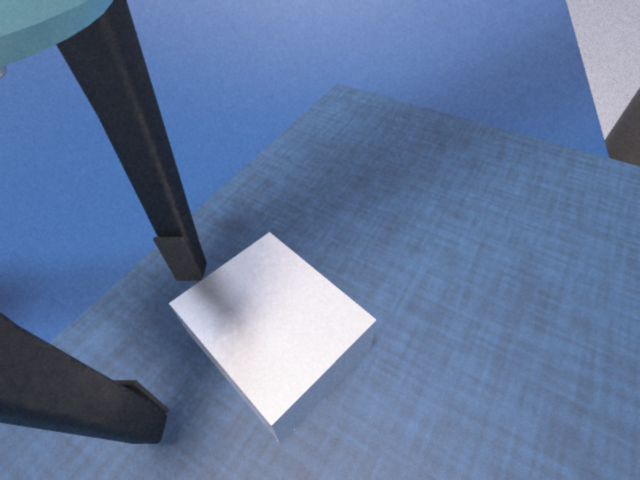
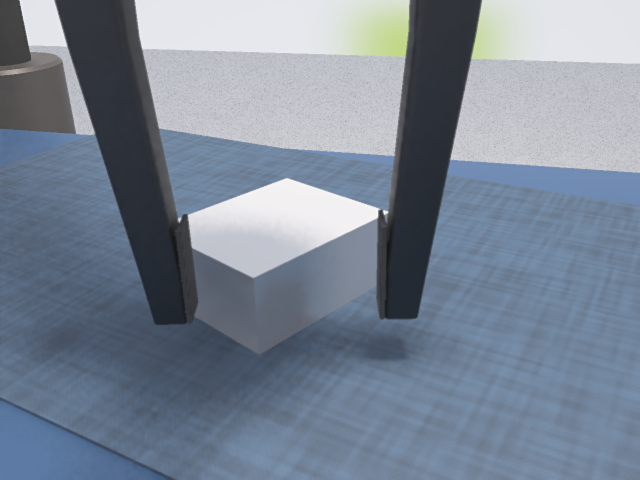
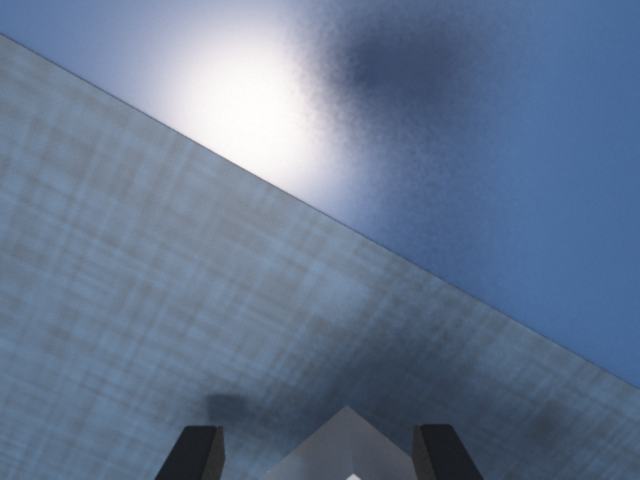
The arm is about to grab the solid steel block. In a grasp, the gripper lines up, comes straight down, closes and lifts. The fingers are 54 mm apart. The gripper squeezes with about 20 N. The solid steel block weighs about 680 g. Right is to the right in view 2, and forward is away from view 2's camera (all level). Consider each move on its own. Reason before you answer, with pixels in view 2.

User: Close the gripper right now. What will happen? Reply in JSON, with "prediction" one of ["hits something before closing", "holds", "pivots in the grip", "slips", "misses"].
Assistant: Open fingertips: (195, 313) and (377, 309)
Their height above the table: 15 mm
Way in: clear.
The fingers overlap it by 12 mm from their tips.
They meet a corner or a slope.
That's too steep for friction to hold.
Answer: {"prediction": "slips"}

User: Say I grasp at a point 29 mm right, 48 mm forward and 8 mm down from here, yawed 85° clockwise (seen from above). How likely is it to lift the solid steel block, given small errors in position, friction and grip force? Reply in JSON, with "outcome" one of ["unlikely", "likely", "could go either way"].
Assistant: Open fingertips: (360, 227) and (385, 295)
Their height above the table: 7 mm
Way in: clear.
The fingers overlap it by 20 mm from their tips.
They meet a corner or a slope.
That's too steep for friction to hold.
Answer: {"outcome": "unlikely"}
